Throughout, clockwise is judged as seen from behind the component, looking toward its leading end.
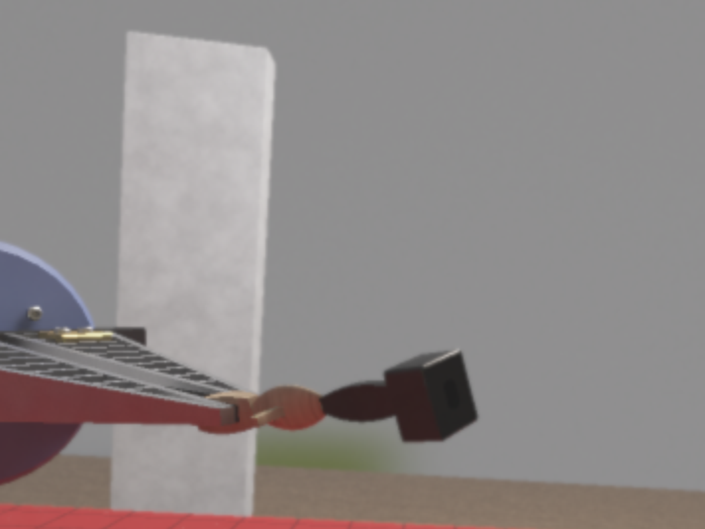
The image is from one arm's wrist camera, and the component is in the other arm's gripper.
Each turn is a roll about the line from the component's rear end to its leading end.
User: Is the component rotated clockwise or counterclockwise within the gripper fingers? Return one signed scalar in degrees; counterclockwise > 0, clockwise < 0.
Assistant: -12
